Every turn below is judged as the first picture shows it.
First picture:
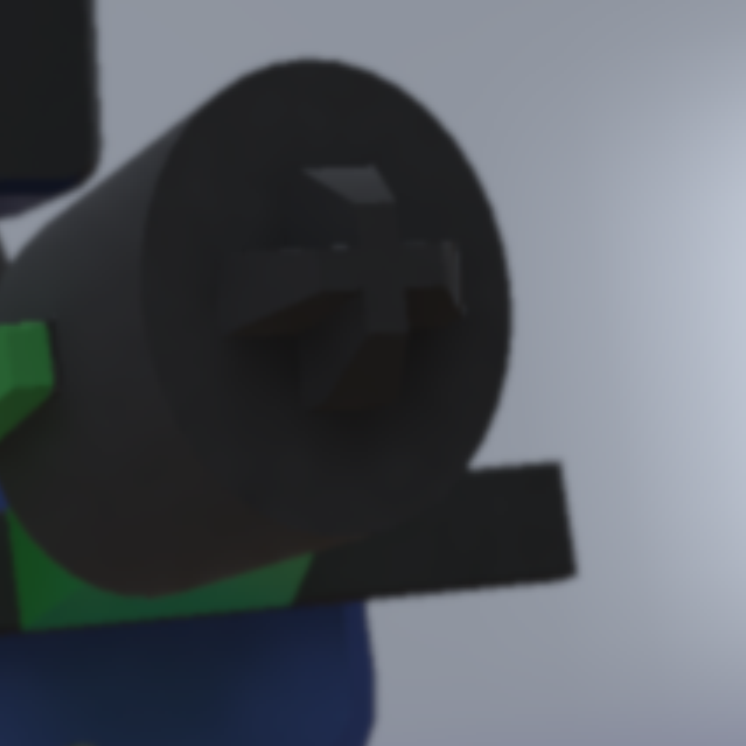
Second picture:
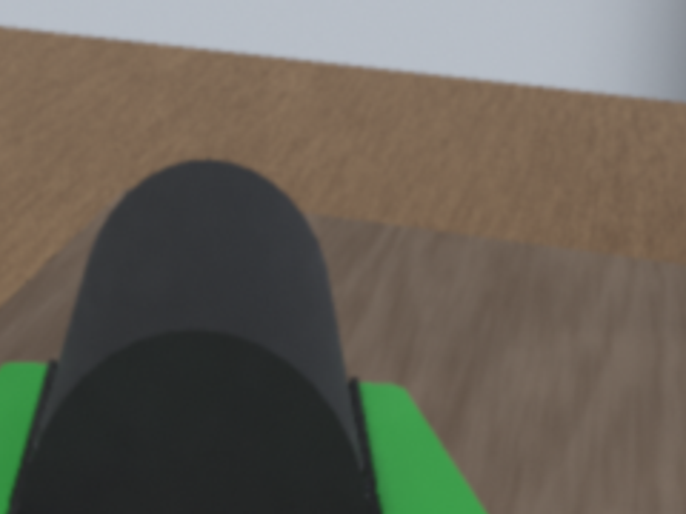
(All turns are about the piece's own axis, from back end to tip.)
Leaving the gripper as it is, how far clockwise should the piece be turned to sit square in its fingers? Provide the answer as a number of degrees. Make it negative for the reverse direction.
-2

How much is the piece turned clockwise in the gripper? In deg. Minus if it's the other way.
2
